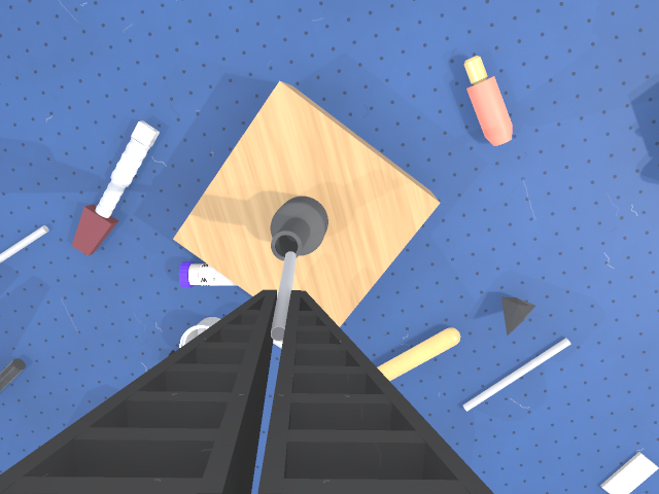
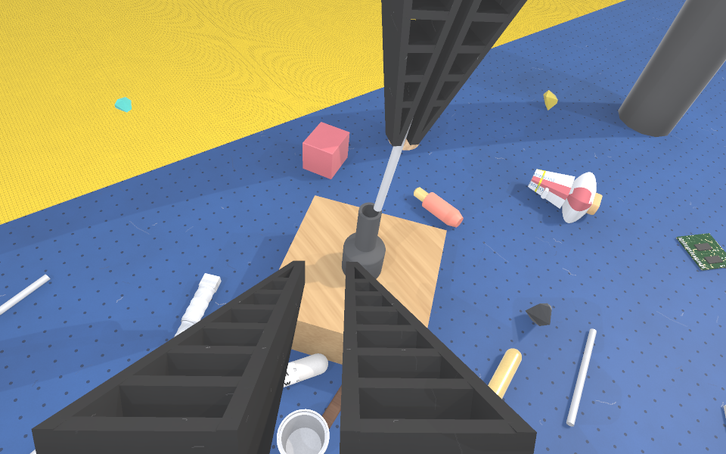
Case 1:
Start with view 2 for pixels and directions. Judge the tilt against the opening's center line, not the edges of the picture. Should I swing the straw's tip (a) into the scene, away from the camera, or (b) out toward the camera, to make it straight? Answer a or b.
a

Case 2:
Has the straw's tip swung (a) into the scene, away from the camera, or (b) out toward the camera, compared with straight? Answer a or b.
b

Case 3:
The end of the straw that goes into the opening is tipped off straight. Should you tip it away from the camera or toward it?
away

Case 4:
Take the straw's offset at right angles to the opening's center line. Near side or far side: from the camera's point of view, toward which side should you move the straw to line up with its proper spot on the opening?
Far side

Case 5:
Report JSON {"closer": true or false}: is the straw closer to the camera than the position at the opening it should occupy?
{"closer": true}

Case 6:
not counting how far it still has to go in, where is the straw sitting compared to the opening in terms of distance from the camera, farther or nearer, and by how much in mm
nearer, 2 mm

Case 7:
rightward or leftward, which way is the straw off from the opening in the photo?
rightward

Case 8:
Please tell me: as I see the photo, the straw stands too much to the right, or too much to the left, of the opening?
Too much to the right

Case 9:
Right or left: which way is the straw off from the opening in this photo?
It's off to the right.

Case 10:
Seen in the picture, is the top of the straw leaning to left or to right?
right
